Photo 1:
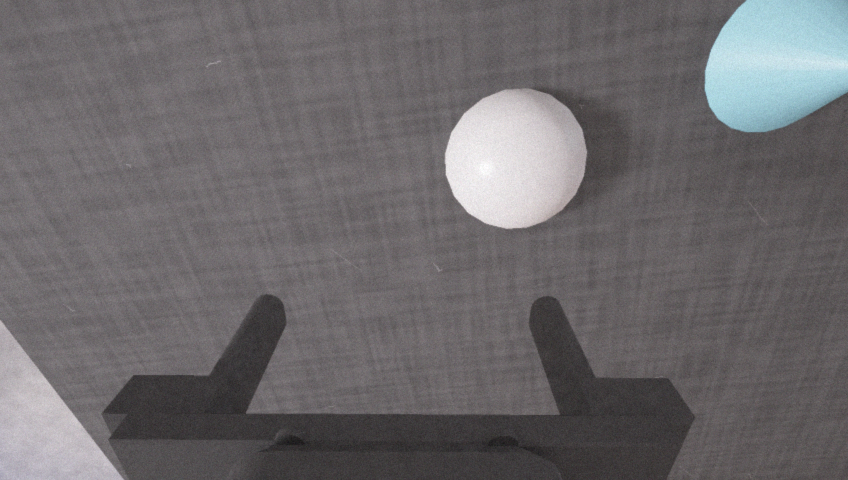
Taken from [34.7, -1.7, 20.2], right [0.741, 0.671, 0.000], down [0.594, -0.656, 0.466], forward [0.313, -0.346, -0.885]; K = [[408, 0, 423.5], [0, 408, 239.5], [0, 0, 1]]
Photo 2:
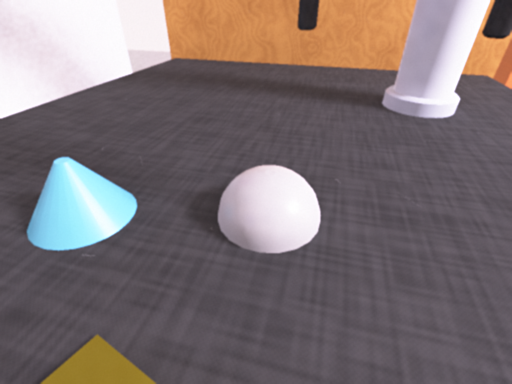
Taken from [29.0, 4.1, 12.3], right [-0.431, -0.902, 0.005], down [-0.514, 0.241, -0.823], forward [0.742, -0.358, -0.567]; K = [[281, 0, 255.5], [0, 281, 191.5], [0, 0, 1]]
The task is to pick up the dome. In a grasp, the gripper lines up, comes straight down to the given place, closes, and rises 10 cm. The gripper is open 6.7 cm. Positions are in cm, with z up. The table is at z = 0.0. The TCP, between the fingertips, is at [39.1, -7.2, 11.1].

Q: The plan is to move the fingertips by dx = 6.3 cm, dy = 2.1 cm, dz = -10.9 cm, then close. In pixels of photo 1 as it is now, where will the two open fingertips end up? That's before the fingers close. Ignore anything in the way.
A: [466, 225] and [589, 226]

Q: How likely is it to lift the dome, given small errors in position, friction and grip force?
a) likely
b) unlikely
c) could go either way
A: b
